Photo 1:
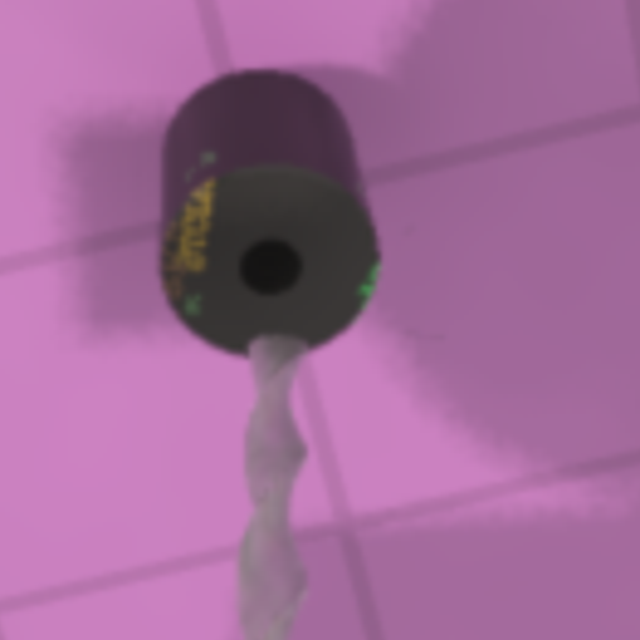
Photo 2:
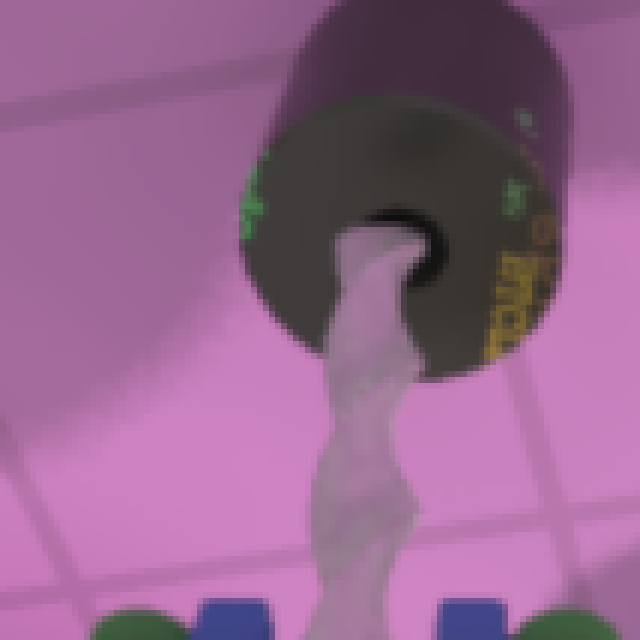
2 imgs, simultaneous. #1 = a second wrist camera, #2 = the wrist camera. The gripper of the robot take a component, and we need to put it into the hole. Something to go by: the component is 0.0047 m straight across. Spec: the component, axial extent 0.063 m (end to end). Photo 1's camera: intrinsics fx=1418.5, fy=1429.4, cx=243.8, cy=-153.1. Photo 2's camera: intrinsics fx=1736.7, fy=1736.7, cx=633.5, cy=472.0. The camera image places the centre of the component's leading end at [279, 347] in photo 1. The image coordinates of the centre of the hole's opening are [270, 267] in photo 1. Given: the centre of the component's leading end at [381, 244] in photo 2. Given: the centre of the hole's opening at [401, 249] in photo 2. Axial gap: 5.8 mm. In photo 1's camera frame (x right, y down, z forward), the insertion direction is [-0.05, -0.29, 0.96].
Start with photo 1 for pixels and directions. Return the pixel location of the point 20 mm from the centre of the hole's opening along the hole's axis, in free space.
[289, 432]

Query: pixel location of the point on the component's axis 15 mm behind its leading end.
[275, 484]

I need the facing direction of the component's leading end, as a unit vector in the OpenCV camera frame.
[0.04, -0.29, 0.95]

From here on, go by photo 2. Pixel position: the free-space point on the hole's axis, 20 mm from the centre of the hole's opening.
[355, 456]

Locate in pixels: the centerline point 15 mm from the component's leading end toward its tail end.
[371, 401]

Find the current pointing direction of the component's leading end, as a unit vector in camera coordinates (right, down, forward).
[-0.09, -0.58, 0.81]

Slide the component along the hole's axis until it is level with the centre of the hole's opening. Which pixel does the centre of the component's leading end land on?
[393, 194]

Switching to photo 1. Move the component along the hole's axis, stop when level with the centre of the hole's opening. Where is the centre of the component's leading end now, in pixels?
[274, 303]

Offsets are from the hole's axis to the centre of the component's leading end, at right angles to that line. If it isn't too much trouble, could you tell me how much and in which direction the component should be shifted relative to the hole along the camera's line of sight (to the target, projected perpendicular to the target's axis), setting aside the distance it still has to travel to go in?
3.5 mm toward the camera

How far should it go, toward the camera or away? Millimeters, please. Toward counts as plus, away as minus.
+3.5 mm

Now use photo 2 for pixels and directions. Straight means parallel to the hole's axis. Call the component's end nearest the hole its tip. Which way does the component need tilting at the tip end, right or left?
Right

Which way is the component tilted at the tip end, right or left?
Left
